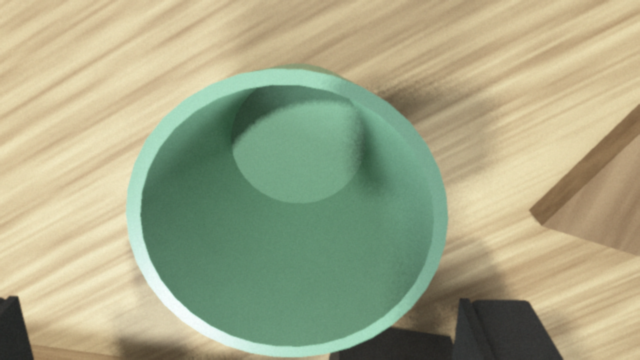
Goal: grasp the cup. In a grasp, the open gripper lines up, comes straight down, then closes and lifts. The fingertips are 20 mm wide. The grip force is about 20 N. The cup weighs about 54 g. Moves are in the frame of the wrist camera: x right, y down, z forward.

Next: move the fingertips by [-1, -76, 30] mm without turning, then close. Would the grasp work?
No.

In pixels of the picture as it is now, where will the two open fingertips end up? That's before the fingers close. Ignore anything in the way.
[84, 26] and [423, 28]

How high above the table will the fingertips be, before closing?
36 mm
